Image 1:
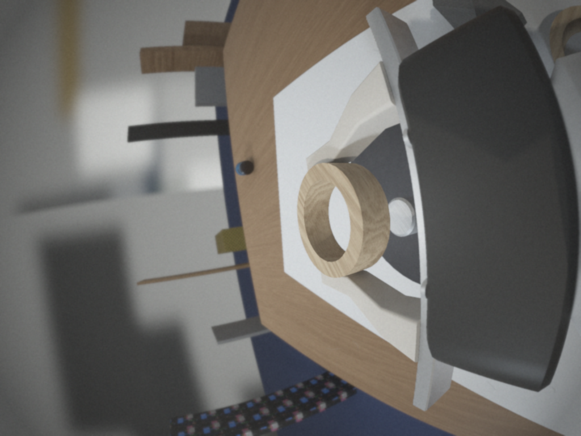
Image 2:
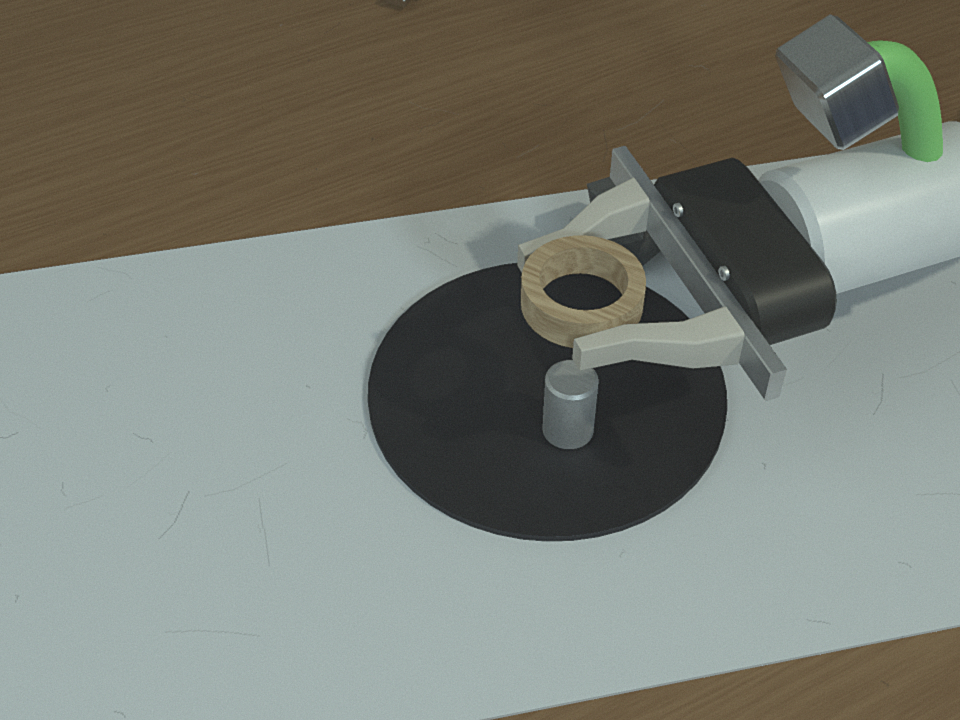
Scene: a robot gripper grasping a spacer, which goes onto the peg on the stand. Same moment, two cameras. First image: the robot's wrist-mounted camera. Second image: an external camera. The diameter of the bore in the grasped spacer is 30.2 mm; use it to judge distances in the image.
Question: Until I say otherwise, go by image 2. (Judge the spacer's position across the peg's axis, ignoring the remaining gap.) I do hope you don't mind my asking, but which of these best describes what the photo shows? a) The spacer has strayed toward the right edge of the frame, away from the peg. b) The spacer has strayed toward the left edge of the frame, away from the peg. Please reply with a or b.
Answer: a
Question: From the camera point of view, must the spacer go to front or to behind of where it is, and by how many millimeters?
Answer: To front, 5 mm
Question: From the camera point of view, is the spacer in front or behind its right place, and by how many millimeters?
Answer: Behind, 5 mm
